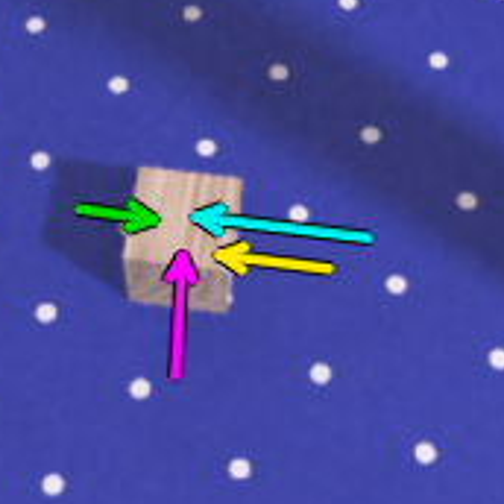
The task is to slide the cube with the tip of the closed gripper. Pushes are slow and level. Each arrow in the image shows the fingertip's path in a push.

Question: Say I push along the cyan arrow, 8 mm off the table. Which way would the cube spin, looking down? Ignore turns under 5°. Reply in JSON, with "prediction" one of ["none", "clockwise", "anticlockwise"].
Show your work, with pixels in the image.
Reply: The push goes from [368, 237] to [197, 216].
In the image, it goes mostly left.
The center of mass is at [184, 241]. Projected to the push's height, it's at [184, 253].
The push's line passes above the center of mass.
Pushing left, above the center of mass, turns it counterclockwise.
Answer: {"prediction": "anticlockwise"}
